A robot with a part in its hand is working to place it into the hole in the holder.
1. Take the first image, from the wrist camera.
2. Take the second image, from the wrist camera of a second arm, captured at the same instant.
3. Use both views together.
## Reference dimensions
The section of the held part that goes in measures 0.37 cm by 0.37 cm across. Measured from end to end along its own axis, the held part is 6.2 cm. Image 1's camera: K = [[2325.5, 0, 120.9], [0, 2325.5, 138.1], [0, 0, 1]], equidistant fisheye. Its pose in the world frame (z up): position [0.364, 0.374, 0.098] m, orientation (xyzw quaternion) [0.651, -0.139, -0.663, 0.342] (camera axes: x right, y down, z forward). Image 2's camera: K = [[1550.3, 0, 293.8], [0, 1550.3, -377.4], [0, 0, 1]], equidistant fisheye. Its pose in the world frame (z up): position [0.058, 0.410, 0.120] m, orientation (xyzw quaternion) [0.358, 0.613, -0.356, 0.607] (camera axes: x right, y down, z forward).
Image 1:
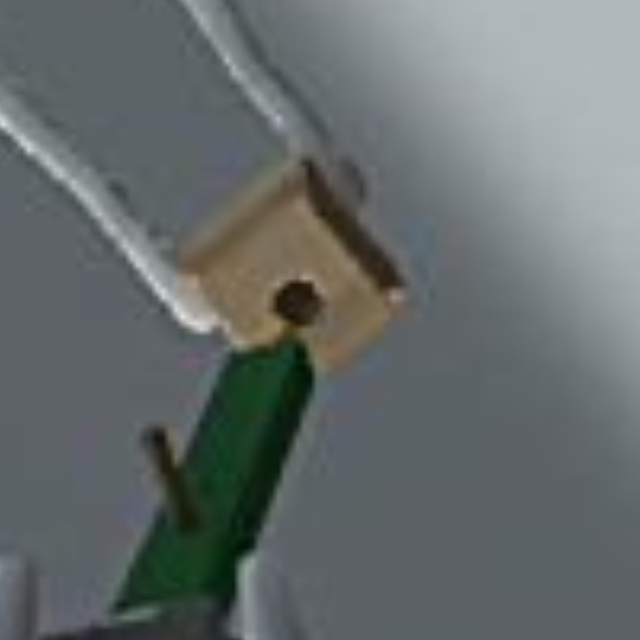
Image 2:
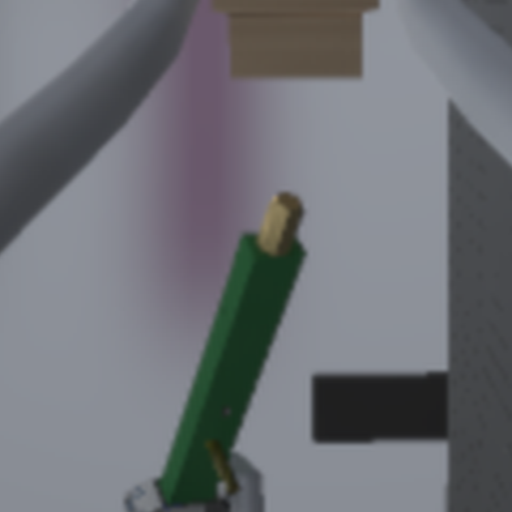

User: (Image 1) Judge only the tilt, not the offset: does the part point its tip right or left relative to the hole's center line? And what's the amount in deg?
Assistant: right, 12°

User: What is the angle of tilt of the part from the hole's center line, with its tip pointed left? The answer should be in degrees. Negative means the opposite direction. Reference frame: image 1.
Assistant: -12

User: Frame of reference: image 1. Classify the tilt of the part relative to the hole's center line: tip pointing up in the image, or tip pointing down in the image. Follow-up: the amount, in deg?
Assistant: up, 8°

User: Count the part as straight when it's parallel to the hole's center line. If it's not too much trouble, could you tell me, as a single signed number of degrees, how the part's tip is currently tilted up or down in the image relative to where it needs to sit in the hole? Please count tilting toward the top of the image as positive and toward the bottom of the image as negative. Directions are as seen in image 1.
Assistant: +8°

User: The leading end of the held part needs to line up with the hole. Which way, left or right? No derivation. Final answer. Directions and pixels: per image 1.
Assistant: right

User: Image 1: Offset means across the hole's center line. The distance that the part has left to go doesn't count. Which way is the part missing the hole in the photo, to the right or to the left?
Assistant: It's missing it to the left.

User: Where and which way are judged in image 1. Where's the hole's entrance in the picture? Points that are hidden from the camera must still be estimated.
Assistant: (299, 303)

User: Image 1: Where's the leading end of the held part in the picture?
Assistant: (285, 336)

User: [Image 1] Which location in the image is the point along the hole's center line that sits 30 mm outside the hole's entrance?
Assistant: (326, 388)

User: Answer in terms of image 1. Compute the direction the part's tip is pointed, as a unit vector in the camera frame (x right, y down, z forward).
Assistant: [0.22, -0.29, 0.93]

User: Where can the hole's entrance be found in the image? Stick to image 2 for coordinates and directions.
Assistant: (296, 40)

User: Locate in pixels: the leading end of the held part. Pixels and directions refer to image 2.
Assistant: (289, 200)

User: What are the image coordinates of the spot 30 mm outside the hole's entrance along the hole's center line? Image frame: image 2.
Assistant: (298, 254)

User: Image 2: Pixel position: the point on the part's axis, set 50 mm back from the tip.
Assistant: (189, 483)

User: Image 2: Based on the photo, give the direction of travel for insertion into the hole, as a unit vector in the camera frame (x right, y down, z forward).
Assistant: [-0.01, -0.93, -0.35]

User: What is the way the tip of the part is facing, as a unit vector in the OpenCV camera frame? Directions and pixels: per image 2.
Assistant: [0.25, -0.91, -0.32]

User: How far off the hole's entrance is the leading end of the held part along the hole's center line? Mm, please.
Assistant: 19.2 mm

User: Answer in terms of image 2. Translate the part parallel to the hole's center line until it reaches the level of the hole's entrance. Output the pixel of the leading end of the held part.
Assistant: (287, 57)

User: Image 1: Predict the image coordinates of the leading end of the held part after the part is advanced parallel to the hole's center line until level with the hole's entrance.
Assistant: (271, 286)

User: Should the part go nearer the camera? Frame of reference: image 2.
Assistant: No

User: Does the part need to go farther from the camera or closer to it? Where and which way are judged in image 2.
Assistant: Farther from the camera, by 2.8 mm.
